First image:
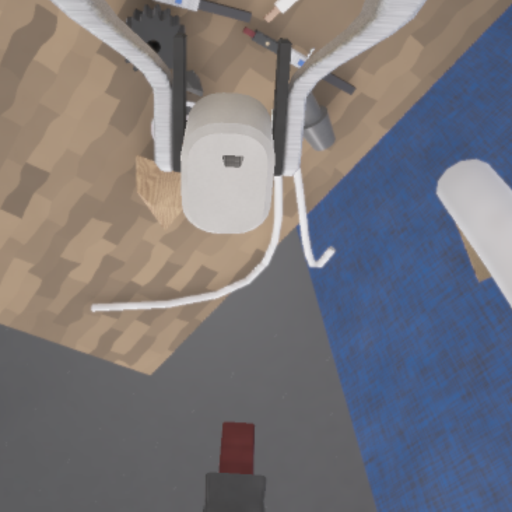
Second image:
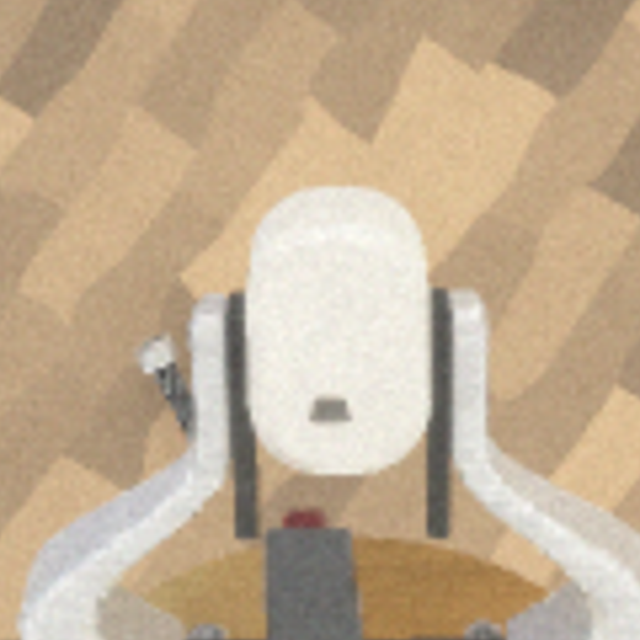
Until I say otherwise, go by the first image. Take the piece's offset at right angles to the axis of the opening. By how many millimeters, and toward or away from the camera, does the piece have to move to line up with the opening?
9.5 mm toward the camera.
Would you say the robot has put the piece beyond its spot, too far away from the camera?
Yes
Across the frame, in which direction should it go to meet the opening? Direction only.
left
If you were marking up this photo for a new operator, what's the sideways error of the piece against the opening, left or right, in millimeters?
Right, 1.4 mm
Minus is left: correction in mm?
-1.4 mm
